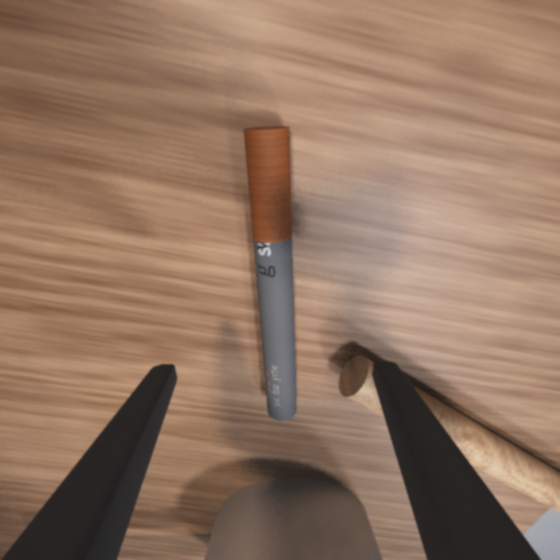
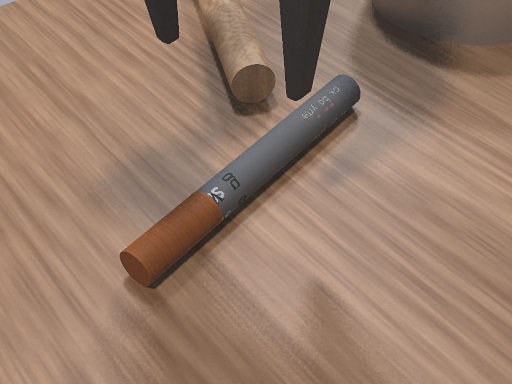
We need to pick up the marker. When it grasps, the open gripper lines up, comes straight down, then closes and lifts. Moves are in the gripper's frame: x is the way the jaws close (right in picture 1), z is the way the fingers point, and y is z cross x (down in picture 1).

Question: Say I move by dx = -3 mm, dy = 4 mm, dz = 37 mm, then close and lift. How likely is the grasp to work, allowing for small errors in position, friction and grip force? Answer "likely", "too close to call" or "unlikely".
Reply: unlikely

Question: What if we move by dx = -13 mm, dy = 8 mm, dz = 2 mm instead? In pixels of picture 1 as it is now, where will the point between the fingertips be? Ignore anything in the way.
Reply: (231, 385)

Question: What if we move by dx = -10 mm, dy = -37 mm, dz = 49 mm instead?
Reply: (246, 199)

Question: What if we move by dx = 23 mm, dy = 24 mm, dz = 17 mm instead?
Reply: (338, 386)

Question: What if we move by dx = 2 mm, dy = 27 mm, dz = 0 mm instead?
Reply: (283, 432)

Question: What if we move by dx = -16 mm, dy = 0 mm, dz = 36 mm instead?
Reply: (233, 304)

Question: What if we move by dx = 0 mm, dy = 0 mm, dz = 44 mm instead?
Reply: (276, 294)
